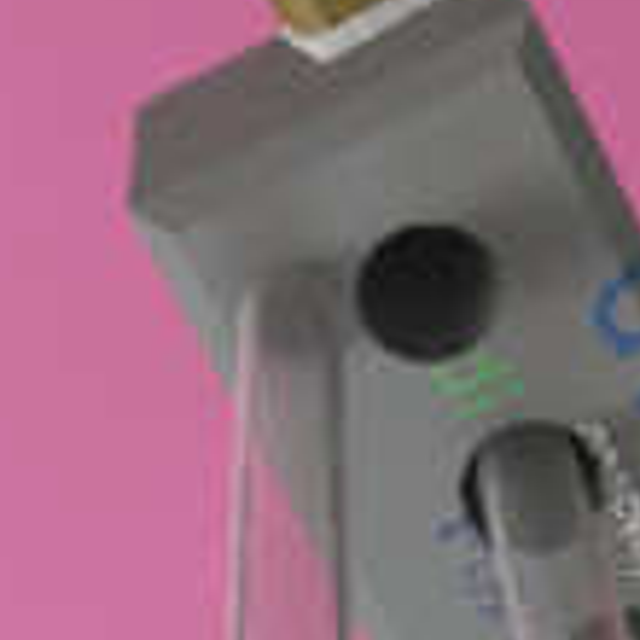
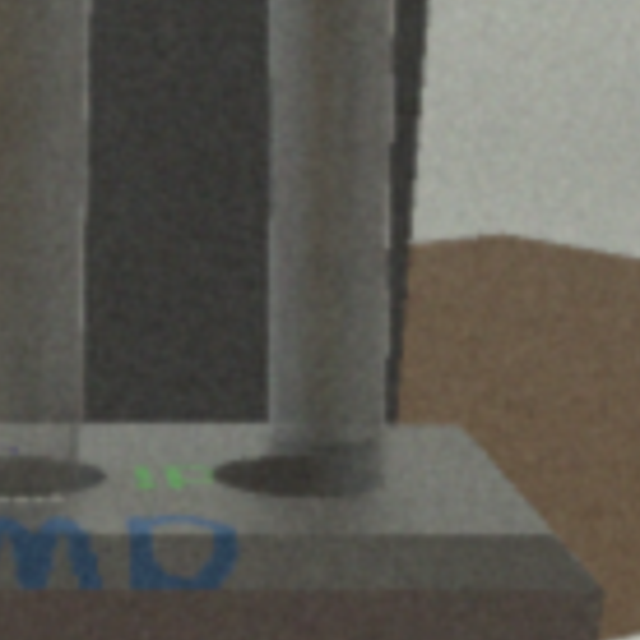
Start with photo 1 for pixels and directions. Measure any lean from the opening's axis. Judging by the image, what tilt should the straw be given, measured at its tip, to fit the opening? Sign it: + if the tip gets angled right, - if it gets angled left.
-2°
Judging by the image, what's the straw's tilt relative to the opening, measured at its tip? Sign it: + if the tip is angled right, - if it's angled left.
2°
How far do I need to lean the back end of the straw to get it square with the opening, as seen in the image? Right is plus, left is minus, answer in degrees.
2°
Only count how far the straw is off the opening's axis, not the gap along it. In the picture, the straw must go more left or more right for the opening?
More right
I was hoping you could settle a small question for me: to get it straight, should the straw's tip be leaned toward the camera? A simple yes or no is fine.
No
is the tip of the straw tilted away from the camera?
no
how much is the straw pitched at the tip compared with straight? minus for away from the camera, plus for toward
+3°
